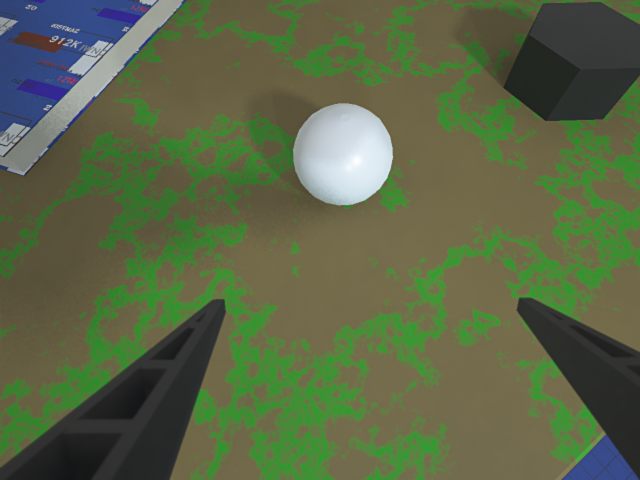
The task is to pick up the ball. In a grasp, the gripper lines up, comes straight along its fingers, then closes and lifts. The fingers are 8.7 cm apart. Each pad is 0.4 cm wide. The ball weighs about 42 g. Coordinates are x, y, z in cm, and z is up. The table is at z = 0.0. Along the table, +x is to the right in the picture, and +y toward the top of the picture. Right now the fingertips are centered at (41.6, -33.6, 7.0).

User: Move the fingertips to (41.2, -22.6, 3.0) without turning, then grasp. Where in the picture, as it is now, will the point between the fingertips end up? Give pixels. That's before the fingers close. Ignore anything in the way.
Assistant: (342, 132)

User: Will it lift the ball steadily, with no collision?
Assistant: Yes.

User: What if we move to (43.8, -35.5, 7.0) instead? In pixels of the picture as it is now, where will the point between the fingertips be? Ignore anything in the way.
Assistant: (455, 369)

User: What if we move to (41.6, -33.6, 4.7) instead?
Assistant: (364, 326)

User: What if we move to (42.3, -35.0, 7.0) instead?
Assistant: (400, 351)

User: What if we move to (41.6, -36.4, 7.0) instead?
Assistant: (378, 407)

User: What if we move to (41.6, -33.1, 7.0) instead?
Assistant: (370, 290)

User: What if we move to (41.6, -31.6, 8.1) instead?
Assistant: (371, 228)
